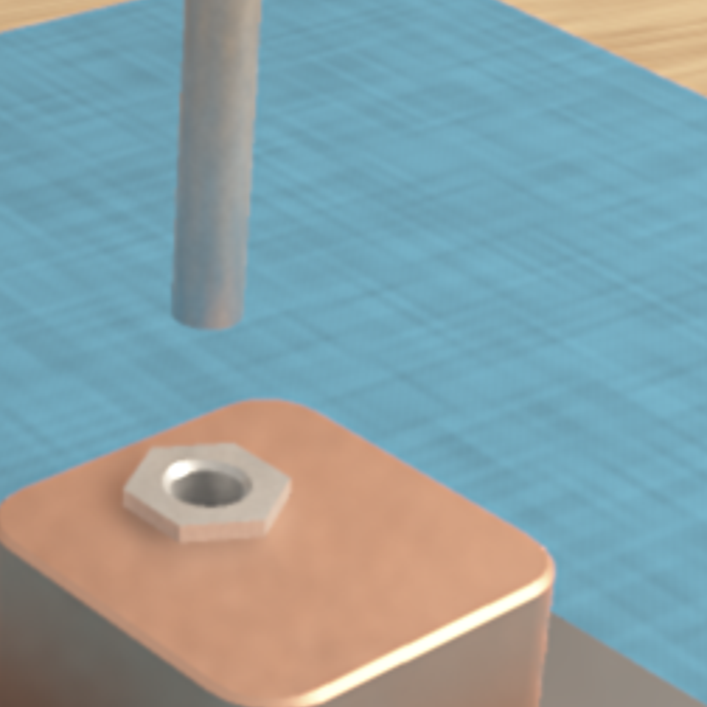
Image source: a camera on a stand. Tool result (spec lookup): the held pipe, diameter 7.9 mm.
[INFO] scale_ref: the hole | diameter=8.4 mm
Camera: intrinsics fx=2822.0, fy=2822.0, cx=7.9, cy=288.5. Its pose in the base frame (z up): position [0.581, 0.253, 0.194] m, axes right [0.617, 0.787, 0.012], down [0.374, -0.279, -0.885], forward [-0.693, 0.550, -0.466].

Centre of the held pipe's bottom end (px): [206, 312]
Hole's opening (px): [207, 483]
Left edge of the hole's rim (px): [170, 481]
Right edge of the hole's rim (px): [244, 485]
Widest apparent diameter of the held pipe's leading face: 72 px
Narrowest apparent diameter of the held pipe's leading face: 34 px
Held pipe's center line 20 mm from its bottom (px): [215, 145]
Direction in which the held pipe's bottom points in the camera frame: [-0.01, 0.88, 0.47]
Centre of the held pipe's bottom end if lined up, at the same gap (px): [216, 316]
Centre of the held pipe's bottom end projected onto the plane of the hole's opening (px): [198, 479]
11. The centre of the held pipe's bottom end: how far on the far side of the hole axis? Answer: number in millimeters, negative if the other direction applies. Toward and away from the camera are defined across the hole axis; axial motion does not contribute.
0.6
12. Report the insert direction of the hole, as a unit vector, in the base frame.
[0.00, 0.00, -1.00]
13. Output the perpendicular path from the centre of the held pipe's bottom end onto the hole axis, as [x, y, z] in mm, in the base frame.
[1.2, 0.3, 0.0]
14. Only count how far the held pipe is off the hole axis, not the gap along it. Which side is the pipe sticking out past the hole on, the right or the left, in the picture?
left
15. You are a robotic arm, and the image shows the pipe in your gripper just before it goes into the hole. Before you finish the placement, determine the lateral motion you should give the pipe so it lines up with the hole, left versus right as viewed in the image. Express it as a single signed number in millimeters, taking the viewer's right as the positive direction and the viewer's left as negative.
+1.0 mm
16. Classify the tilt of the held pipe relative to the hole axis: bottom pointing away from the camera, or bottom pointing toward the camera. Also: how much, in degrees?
0°
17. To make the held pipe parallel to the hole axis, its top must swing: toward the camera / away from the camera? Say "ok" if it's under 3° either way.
ok
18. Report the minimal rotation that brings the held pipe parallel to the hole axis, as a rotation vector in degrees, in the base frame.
[0, 0, 0]
